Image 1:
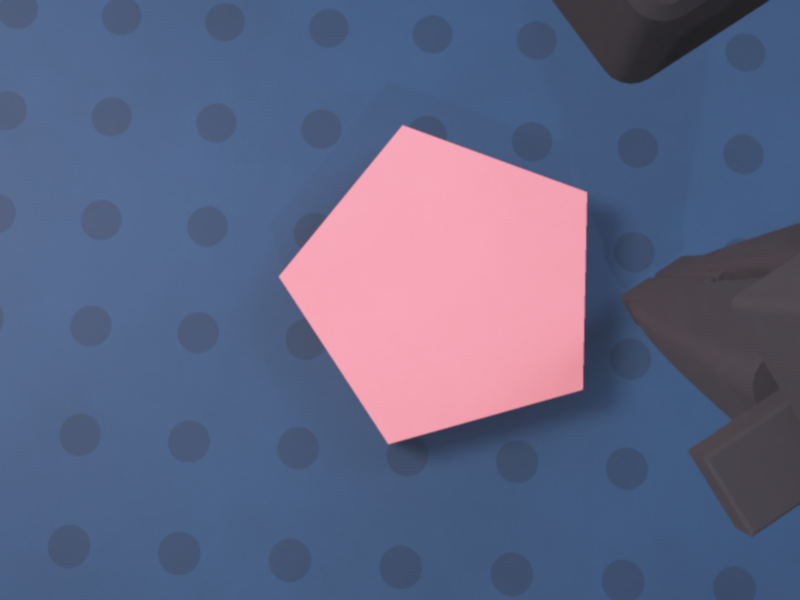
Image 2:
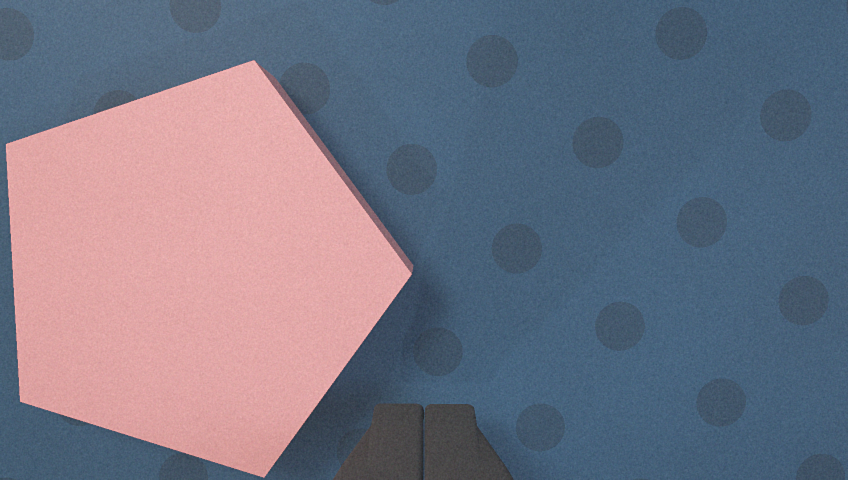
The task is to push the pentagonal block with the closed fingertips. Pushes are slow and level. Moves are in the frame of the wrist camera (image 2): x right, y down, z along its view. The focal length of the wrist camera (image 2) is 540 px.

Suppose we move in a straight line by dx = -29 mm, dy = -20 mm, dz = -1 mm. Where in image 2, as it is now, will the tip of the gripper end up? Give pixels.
(288, 330)

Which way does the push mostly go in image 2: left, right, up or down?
left

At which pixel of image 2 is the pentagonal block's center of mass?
(206, 270)

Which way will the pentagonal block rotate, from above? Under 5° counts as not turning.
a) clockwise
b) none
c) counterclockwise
b
